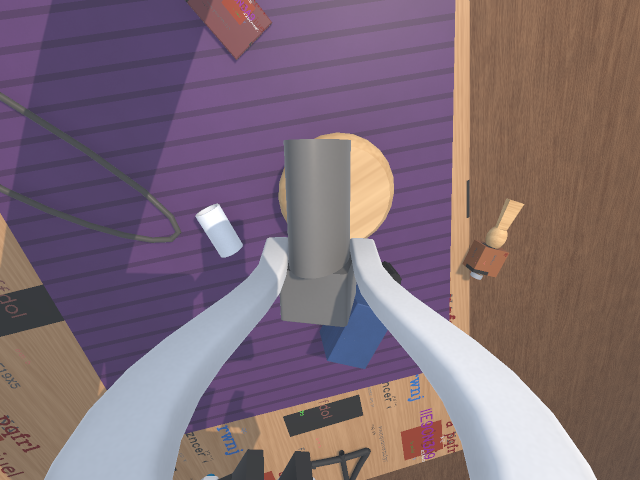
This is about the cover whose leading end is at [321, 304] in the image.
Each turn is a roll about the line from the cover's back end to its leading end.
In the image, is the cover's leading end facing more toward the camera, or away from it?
Away
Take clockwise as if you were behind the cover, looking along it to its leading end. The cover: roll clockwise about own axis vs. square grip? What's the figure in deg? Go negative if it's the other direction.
13
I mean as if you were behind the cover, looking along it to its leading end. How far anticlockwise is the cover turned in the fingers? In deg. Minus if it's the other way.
-13
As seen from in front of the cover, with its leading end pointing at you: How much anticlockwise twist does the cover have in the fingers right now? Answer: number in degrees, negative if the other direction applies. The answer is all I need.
13
